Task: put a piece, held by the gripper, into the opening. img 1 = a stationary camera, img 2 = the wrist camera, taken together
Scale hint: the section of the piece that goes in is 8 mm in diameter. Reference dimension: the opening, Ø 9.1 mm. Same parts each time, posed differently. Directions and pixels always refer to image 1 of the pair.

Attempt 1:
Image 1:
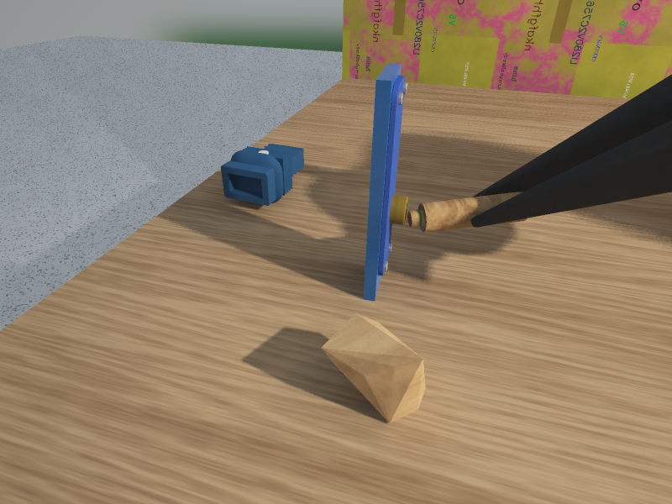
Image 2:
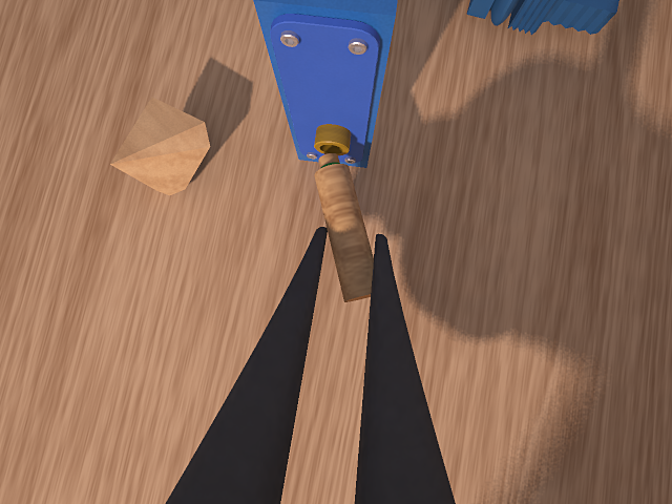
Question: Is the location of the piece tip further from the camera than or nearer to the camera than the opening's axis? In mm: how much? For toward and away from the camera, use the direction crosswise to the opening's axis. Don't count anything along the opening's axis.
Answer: 0.7 mm further
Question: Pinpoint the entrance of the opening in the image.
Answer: (406, 210)

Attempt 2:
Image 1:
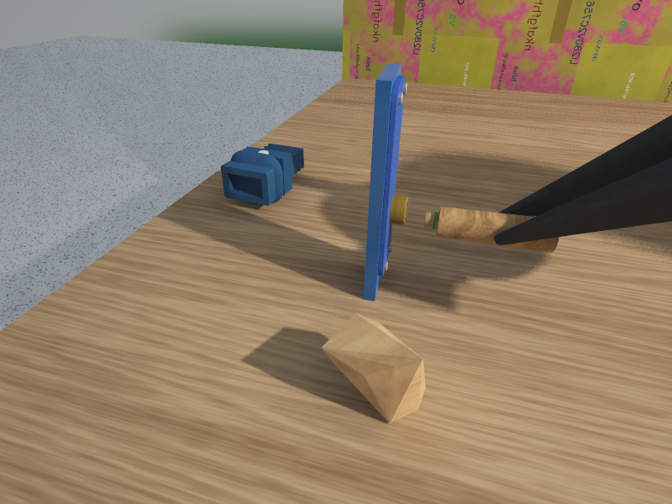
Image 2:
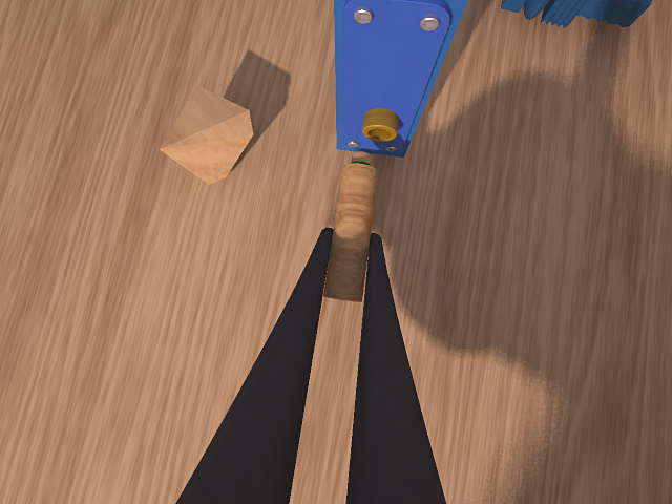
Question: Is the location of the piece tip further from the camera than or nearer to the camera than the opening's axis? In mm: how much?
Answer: 4.8 mm nearer
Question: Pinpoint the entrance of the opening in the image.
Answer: (406, 210)
